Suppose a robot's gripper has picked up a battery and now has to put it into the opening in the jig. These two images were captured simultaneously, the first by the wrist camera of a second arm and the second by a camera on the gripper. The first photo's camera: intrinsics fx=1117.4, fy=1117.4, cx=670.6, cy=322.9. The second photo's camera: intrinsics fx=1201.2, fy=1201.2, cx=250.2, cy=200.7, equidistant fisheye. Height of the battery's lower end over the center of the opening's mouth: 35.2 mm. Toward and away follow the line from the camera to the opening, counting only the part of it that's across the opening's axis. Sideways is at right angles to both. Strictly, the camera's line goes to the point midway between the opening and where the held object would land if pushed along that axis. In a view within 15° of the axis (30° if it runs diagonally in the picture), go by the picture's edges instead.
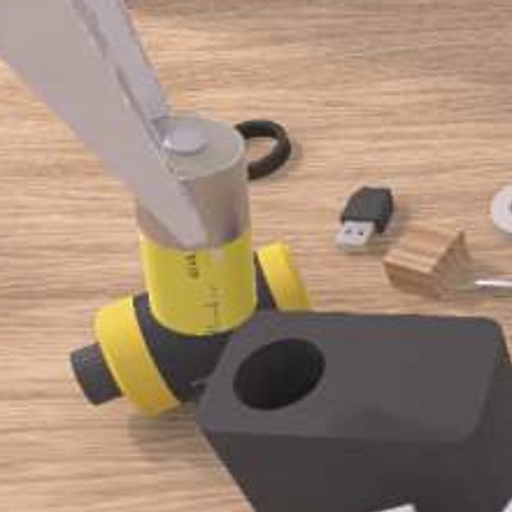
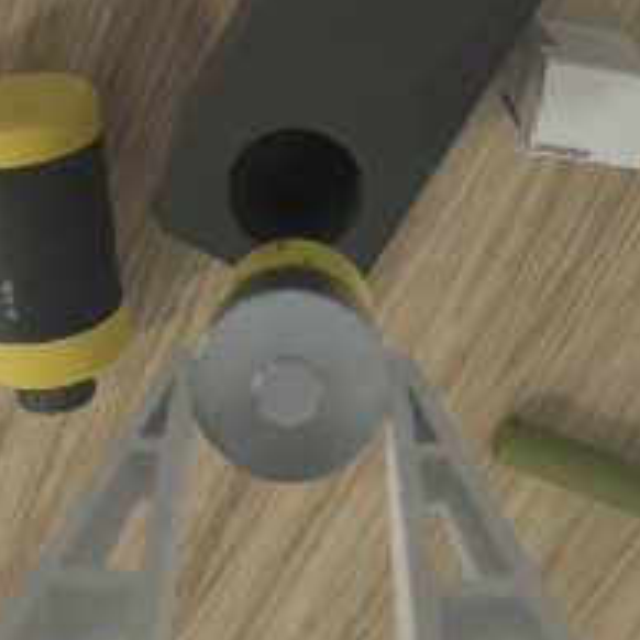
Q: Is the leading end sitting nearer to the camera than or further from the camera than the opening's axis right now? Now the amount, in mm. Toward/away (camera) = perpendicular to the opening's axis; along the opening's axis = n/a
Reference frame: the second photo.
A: further, 8.0 mm
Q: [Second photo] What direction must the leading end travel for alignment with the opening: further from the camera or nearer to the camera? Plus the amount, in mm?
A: nearer, 8.0 mm
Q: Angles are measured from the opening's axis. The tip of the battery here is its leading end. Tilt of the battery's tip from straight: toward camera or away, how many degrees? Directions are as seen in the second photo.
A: Away, 17°
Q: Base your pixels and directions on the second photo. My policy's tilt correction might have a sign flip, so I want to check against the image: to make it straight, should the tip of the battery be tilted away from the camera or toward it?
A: The tip should be tilted toward the camera.
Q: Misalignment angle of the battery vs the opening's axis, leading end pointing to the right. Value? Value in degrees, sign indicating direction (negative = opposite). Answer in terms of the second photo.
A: 1
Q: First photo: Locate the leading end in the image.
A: (204, 301)
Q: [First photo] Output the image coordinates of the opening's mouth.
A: (279, 373)
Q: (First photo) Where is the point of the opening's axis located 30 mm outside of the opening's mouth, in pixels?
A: (241, 304)
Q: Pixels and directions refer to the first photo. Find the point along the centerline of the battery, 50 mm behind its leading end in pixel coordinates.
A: (186, 144)
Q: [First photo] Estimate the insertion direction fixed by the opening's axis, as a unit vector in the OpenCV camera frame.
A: [0.08, 0.66, 0.75]
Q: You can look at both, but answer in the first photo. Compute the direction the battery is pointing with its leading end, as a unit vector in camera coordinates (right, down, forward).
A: [-0.19, 0.73, 0.66]
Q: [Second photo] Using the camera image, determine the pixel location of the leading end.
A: (295, 314)
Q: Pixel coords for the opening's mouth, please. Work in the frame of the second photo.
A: (295, 193)
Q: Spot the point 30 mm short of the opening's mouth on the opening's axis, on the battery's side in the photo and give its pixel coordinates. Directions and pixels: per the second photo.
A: (293, 258)
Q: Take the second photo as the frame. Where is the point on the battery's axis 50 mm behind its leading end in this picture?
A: (289, 389)
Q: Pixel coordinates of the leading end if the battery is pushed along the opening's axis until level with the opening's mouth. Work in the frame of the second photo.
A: (296, 230)
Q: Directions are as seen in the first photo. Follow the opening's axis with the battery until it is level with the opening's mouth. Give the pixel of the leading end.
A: (252, 383)
